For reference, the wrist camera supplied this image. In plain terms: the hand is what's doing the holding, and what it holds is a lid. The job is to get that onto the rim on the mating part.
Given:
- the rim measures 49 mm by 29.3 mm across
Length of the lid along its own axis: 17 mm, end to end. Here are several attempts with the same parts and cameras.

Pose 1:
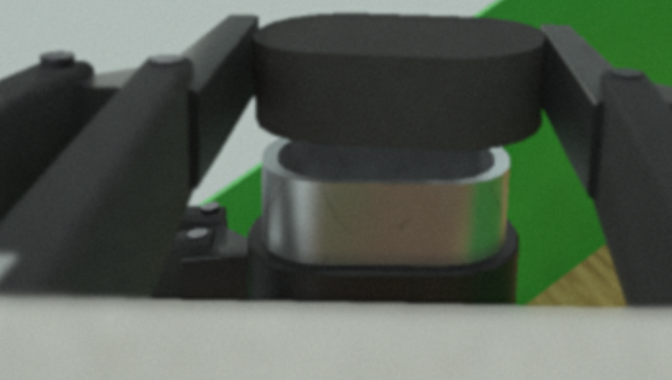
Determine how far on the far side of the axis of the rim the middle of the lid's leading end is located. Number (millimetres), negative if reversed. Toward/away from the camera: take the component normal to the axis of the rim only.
-3.2

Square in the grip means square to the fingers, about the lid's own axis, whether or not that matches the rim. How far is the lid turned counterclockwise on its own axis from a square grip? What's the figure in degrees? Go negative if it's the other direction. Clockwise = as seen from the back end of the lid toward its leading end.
-10

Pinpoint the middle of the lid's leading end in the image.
[399, 116]

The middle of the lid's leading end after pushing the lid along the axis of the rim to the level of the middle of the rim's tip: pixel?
[398, 161]

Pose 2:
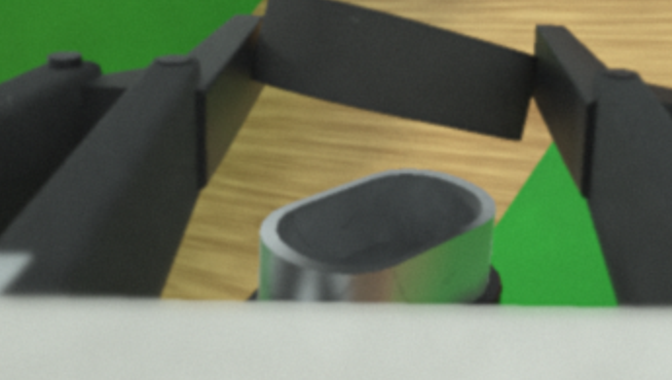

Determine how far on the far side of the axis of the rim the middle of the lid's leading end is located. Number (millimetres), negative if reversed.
+5.8

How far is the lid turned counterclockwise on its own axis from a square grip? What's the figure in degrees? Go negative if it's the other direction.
+33

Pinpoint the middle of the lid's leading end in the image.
[389, 110]

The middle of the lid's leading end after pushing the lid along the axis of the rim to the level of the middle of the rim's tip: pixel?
[383, 201]

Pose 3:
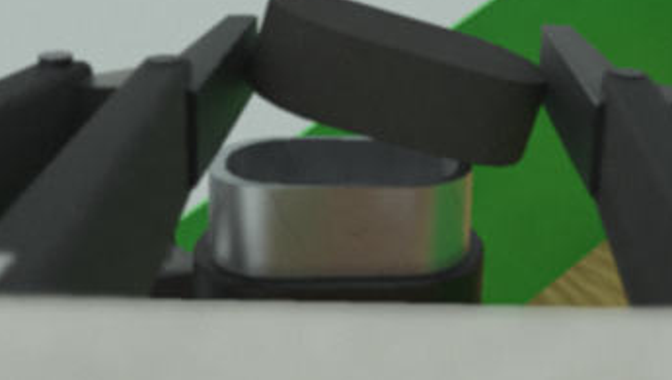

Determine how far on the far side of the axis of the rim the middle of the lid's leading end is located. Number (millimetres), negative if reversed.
+5.6

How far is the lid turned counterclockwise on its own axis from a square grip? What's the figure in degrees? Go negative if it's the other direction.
+5

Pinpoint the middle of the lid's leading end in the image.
[386, 113]

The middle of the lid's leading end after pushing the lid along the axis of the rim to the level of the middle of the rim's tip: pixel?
[385, 150]
